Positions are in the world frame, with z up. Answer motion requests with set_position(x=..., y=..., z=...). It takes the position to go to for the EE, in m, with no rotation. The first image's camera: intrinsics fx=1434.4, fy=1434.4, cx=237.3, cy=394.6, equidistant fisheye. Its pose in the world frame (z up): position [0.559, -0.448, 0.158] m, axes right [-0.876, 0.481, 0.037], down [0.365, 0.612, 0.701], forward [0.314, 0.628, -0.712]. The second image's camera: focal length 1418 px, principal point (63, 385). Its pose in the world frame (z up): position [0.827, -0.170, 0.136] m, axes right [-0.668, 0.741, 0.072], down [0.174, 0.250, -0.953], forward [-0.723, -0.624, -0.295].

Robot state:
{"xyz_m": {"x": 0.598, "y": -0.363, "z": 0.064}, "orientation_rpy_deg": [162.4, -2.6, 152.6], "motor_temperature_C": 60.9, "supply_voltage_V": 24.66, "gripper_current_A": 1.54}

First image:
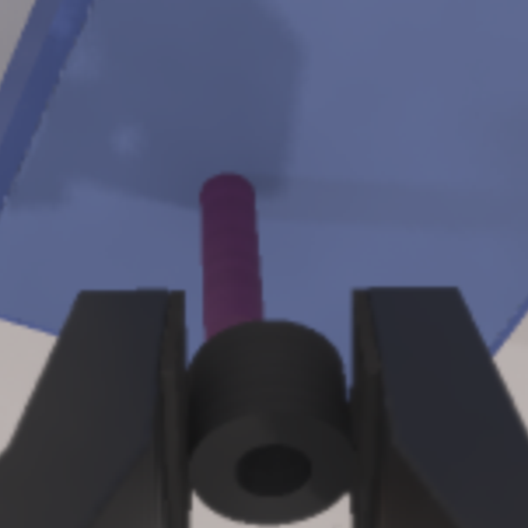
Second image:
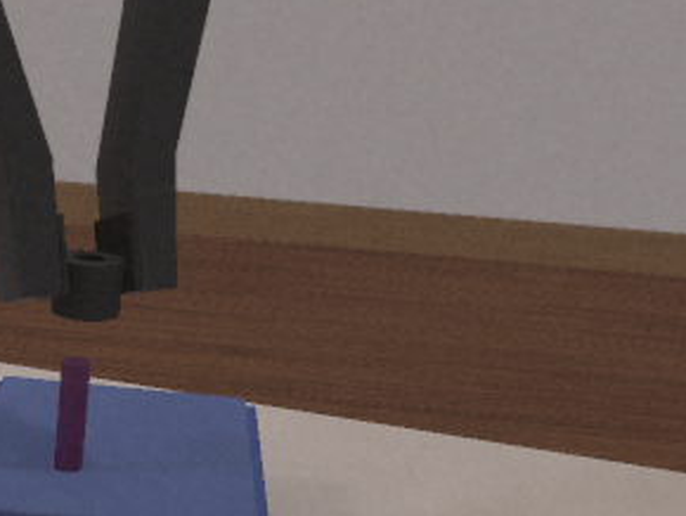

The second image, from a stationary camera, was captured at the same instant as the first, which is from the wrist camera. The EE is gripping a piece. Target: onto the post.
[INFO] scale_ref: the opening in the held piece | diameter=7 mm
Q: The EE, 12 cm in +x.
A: set_position(x=0.718, y=-0.363, z=0.064)
